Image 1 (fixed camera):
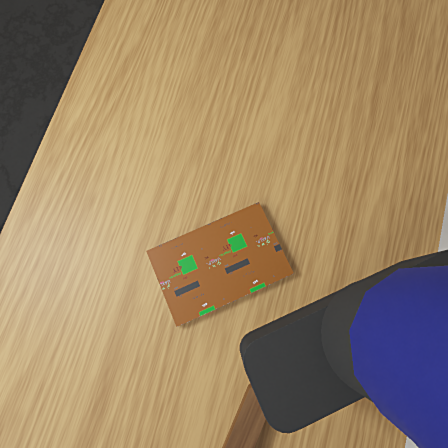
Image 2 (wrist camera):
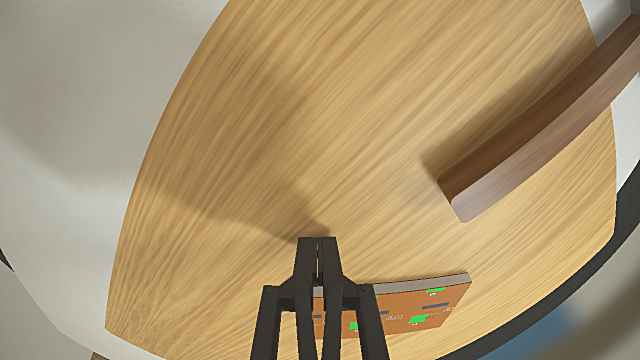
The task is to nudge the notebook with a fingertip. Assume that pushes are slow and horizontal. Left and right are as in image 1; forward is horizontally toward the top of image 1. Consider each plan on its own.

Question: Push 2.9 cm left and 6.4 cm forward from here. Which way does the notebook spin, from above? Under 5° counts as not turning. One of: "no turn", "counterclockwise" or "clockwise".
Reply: counterclockwise

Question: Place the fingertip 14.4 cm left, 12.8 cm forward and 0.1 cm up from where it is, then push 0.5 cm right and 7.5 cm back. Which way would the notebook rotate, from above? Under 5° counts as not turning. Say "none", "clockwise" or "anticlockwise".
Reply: anticlockwise

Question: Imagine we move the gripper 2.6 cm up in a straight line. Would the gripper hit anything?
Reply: No

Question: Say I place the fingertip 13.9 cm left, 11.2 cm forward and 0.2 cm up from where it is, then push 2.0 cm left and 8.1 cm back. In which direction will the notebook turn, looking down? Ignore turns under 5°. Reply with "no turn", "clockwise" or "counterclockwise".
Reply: counterclockwise

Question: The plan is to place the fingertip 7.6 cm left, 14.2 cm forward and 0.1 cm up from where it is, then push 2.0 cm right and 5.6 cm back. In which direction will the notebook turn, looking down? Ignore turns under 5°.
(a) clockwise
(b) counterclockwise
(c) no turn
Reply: a

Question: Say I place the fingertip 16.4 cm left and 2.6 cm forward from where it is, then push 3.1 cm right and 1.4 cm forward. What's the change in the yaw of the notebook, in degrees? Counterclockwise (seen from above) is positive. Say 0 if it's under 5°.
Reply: 0

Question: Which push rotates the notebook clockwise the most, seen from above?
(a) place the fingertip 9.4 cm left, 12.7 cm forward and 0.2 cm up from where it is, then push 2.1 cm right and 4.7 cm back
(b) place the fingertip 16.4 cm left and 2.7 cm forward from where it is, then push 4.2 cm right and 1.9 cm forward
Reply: (a)

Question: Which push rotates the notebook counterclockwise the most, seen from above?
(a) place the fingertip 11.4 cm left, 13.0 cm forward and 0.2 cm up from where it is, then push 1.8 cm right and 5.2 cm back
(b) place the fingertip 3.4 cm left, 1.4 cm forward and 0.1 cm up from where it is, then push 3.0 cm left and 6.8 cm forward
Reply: (b)

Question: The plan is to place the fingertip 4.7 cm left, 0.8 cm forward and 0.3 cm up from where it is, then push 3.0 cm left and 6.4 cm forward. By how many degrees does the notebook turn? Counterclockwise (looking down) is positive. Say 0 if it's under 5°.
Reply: 18

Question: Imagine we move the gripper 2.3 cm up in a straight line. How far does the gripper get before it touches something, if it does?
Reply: All the way

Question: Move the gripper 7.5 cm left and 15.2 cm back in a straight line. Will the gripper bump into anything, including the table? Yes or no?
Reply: Yes
